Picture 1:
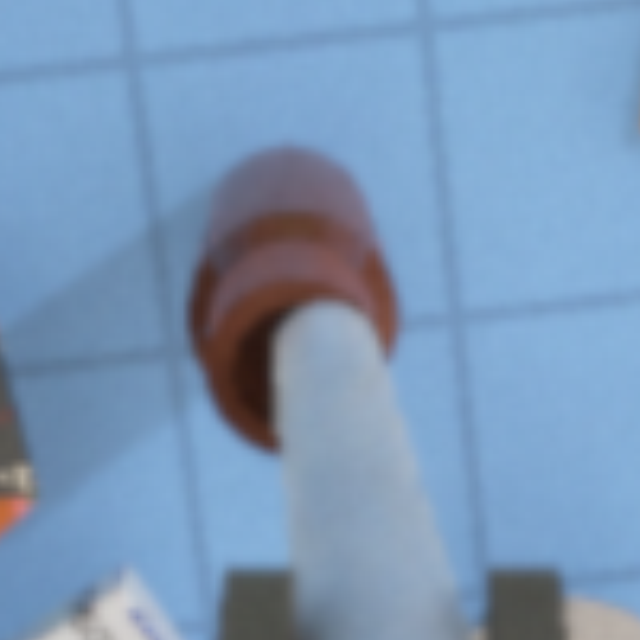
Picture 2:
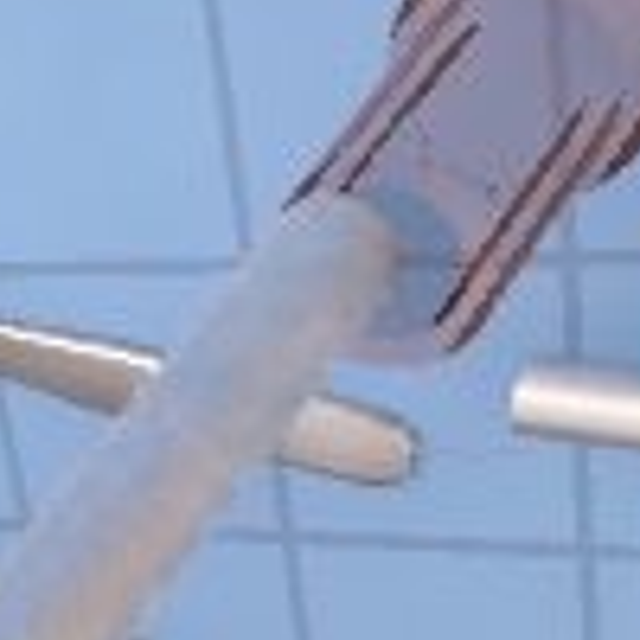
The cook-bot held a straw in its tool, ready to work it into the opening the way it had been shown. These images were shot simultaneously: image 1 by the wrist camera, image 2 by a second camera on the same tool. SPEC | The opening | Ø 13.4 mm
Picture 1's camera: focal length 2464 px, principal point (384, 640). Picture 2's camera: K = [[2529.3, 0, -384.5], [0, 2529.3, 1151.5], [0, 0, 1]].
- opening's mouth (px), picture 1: (295, 369)
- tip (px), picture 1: (327, 355)
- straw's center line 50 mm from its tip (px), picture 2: (61, 607)
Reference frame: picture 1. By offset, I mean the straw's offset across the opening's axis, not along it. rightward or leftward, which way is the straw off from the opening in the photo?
rightward
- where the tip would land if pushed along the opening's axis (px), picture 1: (326, 347)
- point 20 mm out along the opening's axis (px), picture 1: (297, 405)
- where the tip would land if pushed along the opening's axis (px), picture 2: (356, 225)
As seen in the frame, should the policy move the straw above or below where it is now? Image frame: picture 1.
Below
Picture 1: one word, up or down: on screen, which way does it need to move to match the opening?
down
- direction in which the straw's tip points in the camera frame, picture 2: [0.53, -0.67, 0.52]
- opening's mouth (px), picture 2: (384, 264)
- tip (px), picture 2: (333, 256)
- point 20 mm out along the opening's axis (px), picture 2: (290, 394)
